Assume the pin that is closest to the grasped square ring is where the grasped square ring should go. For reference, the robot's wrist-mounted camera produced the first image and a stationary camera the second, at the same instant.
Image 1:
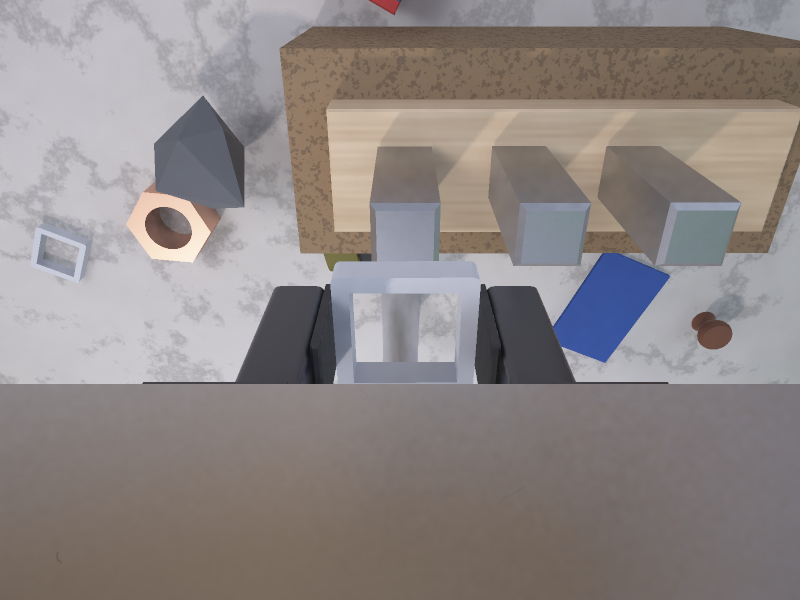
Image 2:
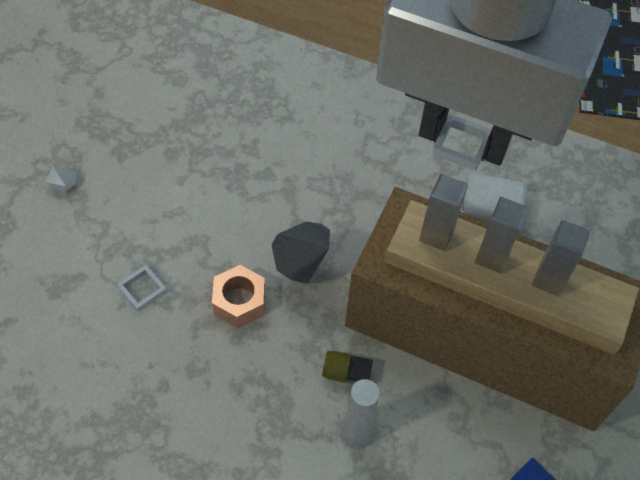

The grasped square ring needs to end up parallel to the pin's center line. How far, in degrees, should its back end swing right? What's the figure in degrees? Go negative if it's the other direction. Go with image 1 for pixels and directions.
0

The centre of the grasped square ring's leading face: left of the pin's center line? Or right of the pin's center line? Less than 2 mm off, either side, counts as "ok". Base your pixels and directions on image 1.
ok

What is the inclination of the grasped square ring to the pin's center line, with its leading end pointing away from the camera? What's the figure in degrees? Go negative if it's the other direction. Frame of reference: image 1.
0

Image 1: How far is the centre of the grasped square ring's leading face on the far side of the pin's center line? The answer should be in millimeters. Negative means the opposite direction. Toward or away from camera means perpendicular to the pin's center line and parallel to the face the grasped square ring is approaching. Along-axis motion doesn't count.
-0.9

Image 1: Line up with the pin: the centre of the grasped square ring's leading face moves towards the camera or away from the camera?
away
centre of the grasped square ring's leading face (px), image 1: (405,320)
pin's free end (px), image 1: (405,238)
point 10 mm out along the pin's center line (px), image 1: (405,254)
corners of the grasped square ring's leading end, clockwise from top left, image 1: (333,260), (476,260), (468,374), (341,374)
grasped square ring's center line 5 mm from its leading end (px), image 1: (405,334)
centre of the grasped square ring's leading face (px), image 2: (461,146)
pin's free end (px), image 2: (449,188)
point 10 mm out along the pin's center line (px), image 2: (452,179)
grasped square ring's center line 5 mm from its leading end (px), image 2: (463,140)
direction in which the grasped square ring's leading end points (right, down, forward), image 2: [-0.03, 0.52, 0.86]
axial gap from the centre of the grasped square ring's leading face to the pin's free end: 42.5 mm
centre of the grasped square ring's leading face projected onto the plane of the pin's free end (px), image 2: (450,187)
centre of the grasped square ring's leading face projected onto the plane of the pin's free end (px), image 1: (405,234)
